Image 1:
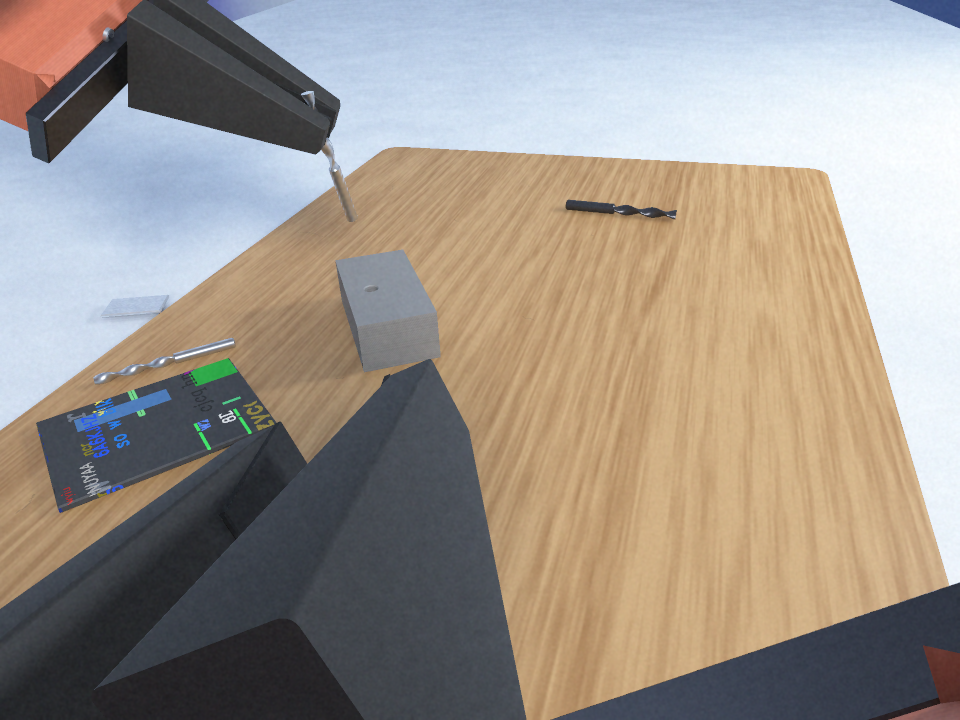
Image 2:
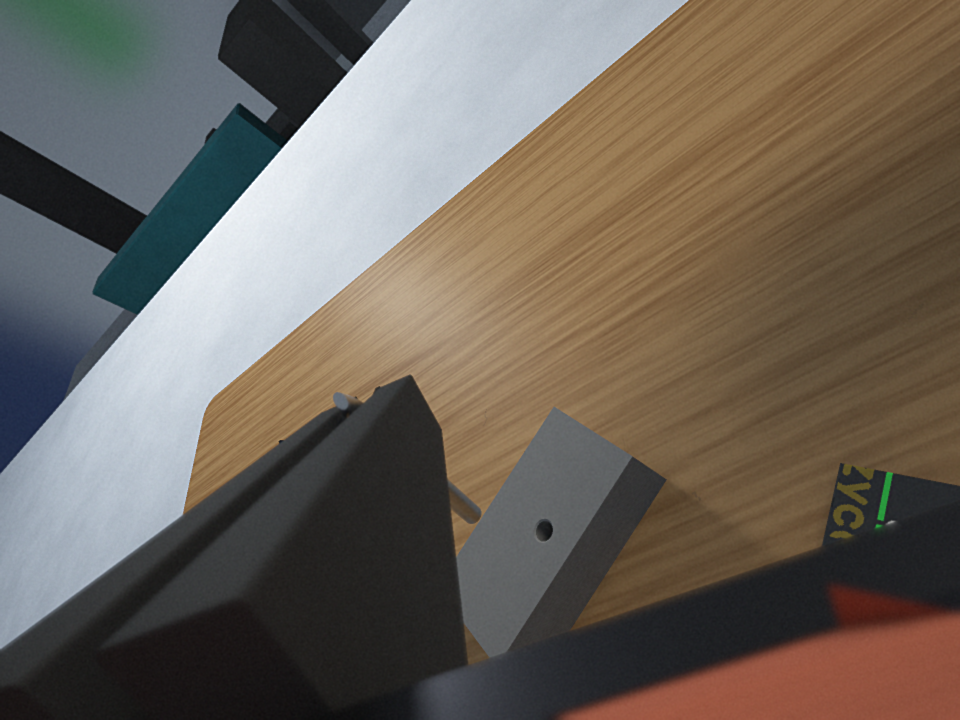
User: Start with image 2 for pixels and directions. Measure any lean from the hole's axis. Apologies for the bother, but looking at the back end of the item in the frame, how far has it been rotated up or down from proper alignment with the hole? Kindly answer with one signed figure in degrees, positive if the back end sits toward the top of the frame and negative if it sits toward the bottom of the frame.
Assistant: +10°

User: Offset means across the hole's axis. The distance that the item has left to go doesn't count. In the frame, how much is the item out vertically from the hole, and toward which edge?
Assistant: 2.8 mm, toward the bottom edge

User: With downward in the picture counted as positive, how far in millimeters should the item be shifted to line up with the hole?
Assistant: -2.8 mm

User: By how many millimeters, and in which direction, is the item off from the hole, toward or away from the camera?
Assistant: 2.7 mm toward the camera

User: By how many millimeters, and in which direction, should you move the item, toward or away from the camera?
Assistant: 2.7 mm away from the camera

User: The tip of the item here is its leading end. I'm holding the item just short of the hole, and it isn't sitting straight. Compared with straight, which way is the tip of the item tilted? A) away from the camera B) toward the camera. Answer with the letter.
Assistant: A

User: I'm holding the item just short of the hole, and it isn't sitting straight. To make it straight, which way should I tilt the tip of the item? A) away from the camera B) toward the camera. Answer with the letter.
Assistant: B
